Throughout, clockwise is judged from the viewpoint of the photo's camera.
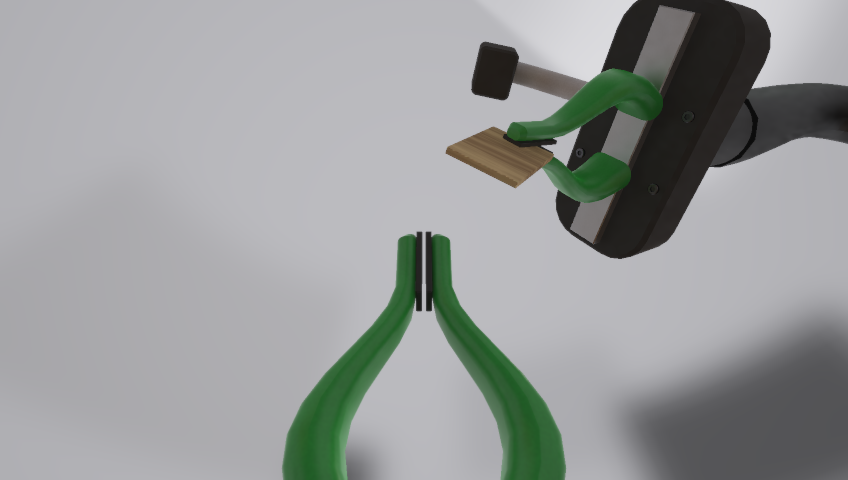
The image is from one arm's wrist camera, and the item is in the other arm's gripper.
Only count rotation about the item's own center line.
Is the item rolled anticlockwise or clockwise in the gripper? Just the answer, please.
clockwise
